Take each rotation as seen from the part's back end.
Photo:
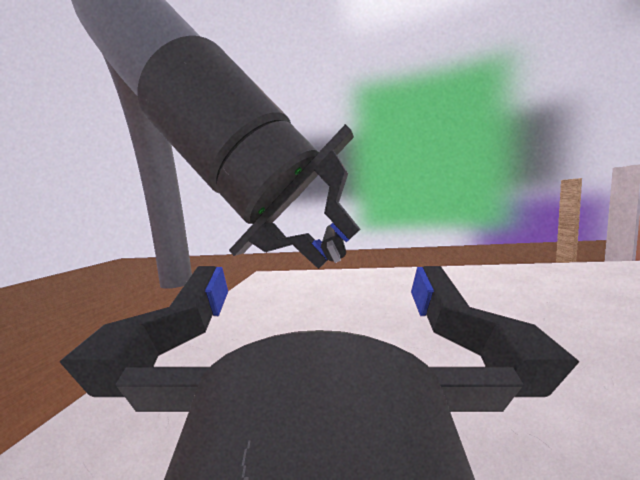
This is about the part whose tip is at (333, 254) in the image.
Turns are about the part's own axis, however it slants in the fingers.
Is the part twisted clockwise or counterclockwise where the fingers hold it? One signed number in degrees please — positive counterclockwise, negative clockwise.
20
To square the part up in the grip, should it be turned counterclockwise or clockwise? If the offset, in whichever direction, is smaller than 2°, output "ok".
clockwise
